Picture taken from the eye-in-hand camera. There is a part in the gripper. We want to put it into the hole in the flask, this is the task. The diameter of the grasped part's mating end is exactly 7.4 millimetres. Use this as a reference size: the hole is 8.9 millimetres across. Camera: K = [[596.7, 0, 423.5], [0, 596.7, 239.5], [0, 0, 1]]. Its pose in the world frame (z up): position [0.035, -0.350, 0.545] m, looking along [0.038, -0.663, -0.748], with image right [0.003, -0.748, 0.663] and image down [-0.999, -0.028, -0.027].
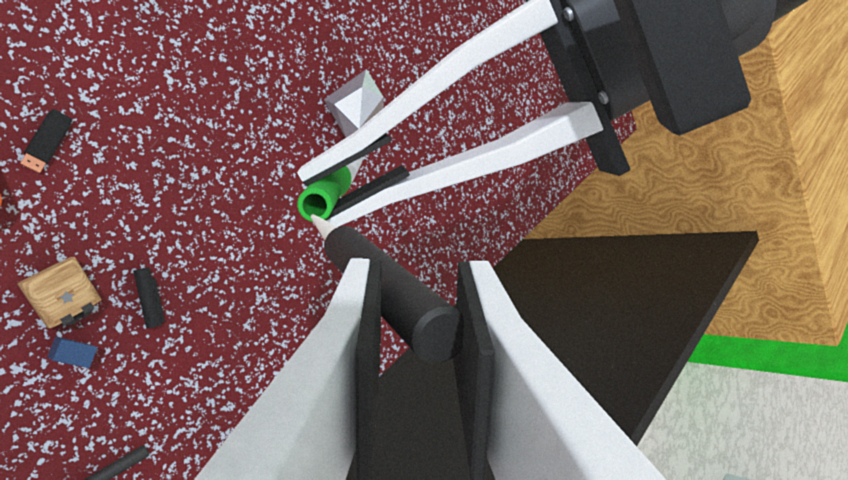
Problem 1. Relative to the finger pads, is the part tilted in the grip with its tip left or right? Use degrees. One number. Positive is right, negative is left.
-21
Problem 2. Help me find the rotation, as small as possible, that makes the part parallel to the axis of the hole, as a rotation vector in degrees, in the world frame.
[-20, -5, -4]
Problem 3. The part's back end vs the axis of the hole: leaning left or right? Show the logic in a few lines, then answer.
Tip at (312, 216)
50 mm back along its center line: (354, 255)
If it were straight, that would be at (283, 261)
The difference has a component of 68.9 px right
At about 3.87 px/mm, that's 68.9 / 3.87 = 17.8 mm
Its back end leans asin(17.8 / 50) = 21° that way, so its tip points left
=> Right
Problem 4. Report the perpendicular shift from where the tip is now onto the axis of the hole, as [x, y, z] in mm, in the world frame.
[0.5, 1.3, -0.9]
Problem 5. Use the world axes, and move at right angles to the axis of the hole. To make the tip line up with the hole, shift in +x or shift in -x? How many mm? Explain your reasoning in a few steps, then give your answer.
Move right ≈ -1.6 mm, along [0.01, -0.77, 0.64]
Move down in the image ≈ -0.6 mm, along [-0.95, -0.20, -0.23]
x: -1.6 × 0.01 + -0.6 × -0.95 = 0.6 mm
=> +x, 0.6 mm
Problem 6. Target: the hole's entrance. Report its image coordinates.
(314, 205)
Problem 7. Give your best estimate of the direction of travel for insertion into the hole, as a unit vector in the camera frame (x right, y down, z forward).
[-0.03, -0.27, 0.96]
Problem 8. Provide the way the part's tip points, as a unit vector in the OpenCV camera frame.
[-0.38, -0.24, 0.89]
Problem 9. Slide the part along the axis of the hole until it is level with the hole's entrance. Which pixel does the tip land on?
(319, 207)
